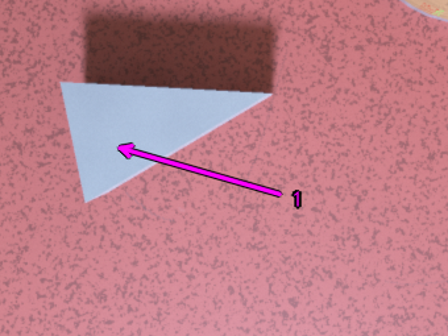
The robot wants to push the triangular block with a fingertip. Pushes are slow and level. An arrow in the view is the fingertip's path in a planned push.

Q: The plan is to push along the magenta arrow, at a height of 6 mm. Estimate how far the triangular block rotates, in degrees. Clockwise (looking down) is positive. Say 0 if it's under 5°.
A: 31
